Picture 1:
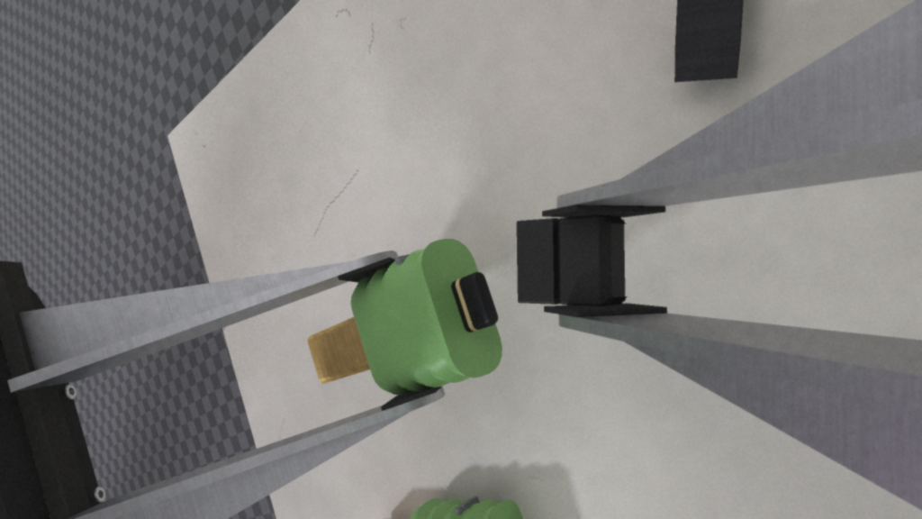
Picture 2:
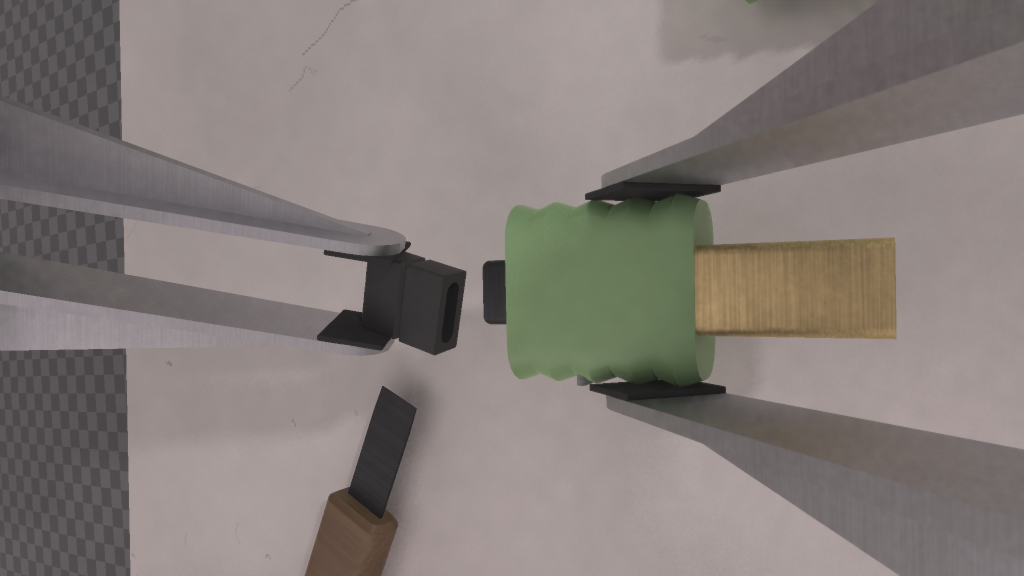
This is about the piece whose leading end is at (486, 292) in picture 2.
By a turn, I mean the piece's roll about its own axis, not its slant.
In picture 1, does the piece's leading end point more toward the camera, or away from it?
Toward
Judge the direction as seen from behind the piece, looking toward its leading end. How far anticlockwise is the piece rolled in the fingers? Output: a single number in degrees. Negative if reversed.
1
